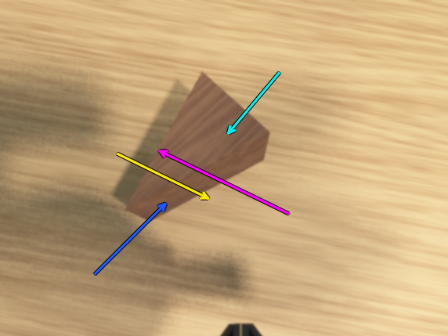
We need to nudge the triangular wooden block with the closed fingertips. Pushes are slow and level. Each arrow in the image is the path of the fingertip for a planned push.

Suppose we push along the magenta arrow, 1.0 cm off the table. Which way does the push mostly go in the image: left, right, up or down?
left

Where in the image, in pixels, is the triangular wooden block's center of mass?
[204, 151]

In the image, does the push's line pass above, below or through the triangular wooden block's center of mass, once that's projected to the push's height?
Below it

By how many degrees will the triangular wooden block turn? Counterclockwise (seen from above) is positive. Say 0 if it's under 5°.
-42
